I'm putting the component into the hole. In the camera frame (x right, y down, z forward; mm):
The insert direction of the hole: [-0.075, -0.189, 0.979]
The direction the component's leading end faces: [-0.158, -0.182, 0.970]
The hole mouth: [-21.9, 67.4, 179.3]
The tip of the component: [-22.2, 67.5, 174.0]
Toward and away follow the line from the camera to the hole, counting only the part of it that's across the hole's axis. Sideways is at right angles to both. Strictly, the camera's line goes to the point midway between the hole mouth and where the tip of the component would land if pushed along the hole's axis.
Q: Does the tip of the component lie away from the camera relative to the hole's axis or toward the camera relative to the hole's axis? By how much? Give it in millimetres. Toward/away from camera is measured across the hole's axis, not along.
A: 1 mm toward

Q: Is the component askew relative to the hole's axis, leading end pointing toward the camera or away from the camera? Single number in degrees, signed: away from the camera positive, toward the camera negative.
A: 1

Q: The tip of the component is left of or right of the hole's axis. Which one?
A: left

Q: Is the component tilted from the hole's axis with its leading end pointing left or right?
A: left
